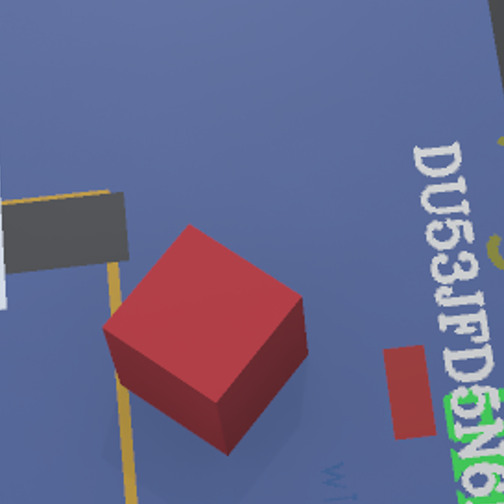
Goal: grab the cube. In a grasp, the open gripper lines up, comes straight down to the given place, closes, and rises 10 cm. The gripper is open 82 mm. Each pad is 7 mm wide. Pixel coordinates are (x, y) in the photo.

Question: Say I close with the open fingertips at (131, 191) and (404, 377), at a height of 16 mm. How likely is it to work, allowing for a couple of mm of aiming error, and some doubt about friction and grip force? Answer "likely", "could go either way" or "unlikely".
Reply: could go either way
